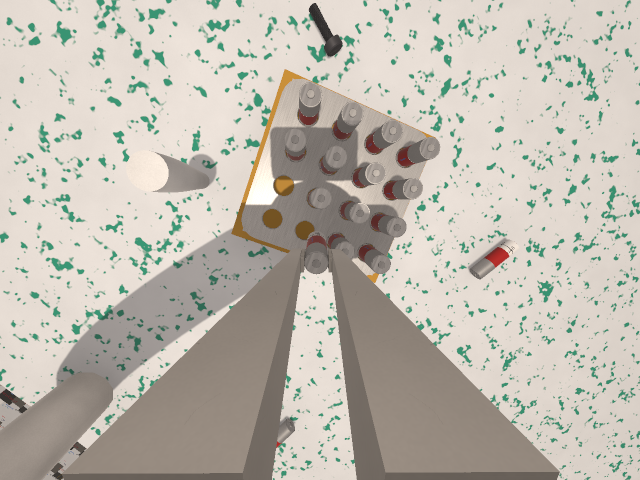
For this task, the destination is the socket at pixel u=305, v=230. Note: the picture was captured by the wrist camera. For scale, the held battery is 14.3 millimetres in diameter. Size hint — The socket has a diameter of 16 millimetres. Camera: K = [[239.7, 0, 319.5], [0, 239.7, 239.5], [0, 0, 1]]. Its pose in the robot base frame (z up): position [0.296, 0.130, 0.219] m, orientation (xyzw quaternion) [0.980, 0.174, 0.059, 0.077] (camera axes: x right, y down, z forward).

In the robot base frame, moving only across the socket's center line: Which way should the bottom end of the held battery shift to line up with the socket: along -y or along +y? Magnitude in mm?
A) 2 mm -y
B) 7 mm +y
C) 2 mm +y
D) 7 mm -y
C

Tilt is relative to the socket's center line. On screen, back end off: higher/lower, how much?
Lower, 5.9°

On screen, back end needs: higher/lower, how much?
Higher, 5.9°

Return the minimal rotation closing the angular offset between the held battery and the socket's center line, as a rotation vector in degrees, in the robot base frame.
[-7, 2, 0]

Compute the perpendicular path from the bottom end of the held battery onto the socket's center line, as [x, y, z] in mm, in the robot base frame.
[-10.1, 2.2, 0.0]

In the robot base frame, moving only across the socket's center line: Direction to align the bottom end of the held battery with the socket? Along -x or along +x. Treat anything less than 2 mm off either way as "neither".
-x

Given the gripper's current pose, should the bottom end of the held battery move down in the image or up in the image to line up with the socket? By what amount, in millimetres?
up, 6 mm

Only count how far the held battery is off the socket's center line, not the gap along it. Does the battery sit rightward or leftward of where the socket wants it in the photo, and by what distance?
Rightward, 9 mm

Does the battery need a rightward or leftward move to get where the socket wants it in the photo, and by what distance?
Leftward, 9 mm

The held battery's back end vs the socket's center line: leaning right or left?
left

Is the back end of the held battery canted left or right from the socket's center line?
left

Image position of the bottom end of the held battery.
[316, 239]

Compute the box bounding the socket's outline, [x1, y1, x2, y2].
[295, 221, 314, 240]

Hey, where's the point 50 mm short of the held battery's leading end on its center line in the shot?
[316, 263]

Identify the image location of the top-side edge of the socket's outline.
[304, 221]

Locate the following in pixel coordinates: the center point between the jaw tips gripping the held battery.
[316, 255]

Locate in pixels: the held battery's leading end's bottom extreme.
[316, 248]

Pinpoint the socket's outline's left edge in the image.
[295, 230]

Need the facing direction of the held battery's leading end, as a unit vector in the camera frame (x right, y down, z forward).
[-0.01, -0.27, 0.96]

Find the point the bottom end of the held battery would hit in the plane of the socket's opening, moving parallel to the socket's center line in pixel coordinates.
[315, 237]

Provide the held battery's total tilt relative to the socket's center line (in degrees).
7.4 deg
